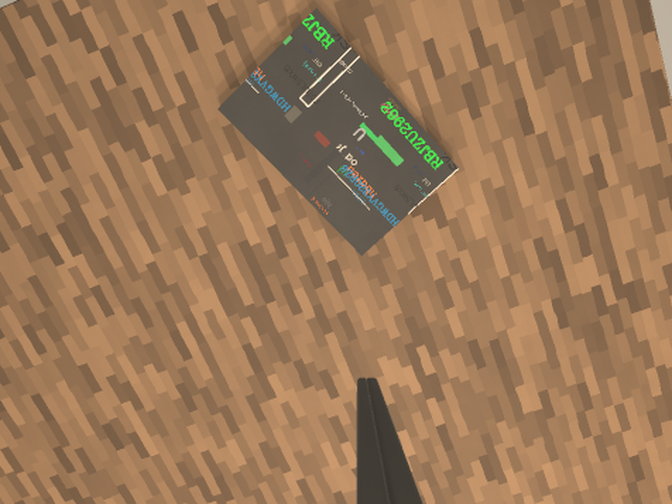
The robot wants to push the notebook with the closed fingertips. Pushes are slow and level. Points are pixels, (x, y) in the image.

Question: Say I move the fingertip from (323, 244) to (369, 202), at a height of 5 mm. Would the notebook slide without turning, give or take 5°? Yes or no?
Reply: No
